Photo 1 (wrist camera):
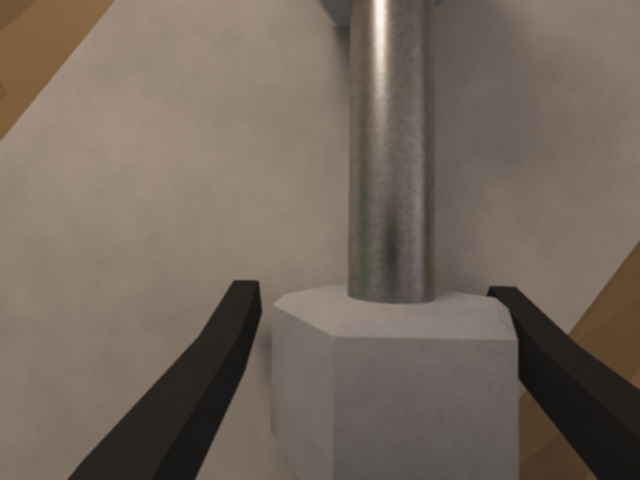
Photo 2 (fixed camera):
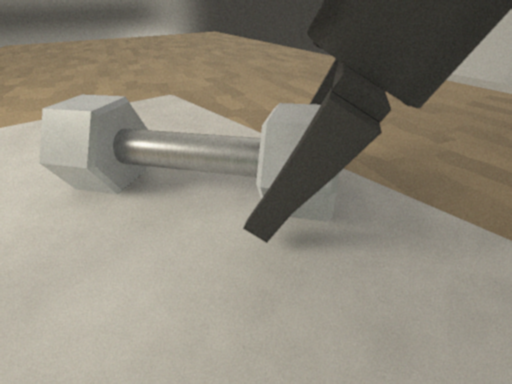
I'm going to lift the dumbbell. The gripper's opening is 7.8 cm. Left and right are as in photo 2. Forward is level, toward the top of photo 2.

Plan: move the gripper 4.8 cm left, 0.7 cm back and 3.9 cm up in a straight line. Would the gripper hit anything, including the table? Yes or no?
Yes
